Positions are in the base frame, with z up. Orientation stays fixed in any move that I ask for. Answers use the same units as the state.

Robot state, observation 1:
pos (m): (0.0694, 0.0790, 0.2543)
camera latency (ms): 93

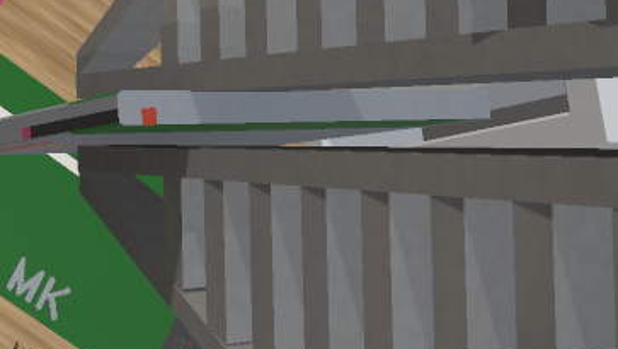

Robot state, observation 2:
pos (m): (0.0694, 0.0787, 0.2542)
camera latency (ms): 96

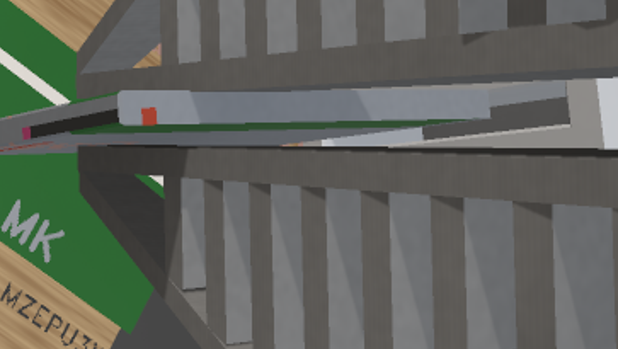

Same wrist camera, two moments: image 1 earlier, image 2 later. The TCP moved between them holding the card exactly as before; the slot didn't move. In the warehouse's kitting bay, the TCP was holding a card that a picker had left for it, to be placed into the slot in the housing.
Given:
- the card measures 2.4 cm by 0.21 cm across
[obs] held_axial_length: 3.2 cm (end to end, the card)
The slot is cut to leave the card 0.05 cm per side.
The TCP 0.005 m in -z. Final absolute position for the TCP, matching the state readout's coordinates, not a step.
(0.0694, 0.0787, 0.2492)

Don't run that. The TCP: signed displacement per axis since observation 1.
(0.0000, -0.0003, -0.0001)
